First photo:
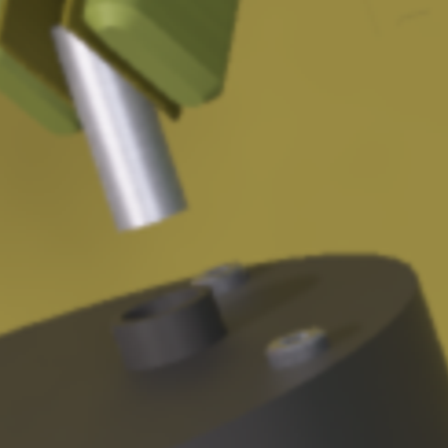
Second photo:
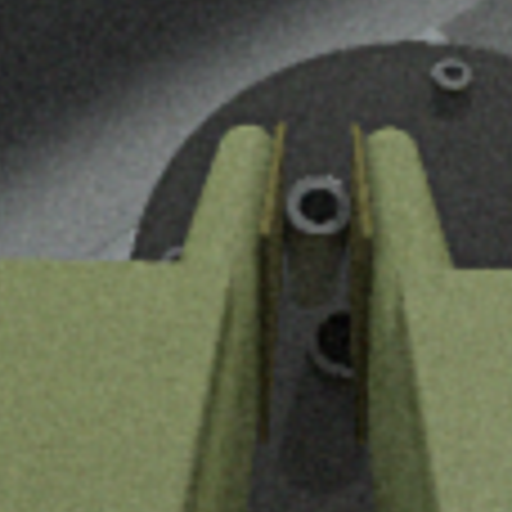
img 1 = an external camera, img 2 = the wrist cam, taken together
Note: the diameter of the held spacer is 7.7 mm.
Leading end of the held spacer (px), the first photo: (153, 219)
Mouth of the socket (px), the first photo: (160, 304)
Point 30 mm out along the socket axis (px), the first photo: (62, 32)
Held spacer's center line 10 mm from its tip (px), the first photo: (122, 125)
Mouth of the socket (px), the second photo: (347, 338)
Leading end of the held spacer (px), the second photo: (309, 281)
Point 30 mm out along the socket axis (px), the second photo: (356, 220)
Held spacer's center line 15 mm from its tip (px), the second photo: (316, 230)
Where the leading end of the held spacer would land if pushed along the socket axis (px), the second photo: (309, 316)
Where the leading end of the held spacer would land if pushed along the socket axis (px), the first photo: (185, 307)
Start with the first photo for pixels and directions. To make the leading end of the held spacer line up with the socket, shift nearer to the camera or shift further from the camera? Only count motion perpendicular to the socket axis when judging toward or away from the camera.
Further
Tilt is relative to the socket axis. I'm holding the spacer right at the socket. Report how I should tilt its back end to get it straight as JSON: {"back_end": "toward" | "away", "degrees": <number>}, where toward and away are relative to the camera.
{"back_end": "toward", "degrees": 6}
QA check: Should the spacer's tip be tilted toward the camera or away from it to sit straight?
The tip should be tilted 6° away from the camera.
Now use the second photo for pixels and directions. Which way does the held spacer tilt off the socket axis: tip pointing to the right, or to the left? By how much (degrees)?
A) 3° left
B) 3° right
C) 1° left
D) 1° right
A
